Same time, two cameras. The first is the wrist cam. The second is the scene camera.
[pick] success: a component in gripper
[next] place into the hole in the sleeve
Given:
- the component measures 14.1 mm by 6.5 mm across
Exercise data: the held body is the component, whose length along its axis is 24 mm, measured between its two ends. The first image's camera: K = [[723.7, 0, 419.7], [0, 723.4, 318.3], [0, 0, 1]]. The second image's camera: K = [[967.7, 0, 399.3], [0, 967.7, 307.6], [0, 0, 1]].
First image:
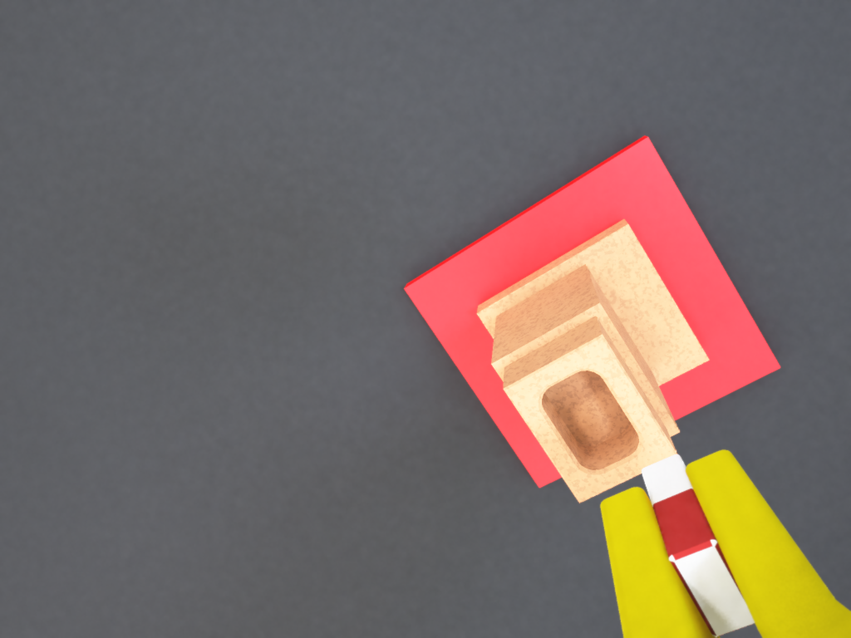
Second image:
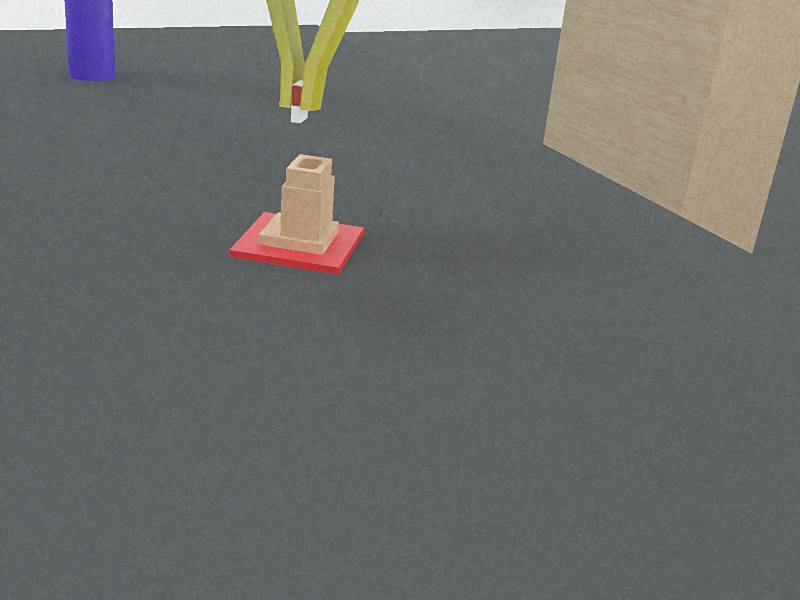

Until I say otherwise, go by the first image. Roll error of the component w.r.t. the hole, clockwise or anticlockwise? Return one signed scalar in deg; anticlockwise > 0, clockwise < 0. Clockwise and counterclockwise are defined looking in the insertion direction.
-3
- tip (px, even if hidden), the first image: (677, 494)
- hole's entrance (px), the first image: (590, 423)
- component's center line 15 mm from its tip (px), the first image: (699, 550)
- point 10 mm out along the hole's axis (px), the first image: (595, 446)
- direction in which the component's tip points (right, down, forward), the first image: [0.13, -0.30, 0.94]
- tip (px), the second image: (299, 120)
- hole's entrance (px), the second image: (309, 163)
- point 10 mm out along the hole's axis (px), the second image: (310, 148)
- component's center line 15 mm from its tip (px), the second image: (300, 96)
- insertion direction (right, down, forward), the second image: [-0.09, 0.89, 0.46]
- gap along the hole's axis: 25.2 mm
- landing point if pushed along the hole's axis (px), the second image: (297, 158)
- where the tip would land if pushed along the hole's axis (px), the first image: (651, 425)
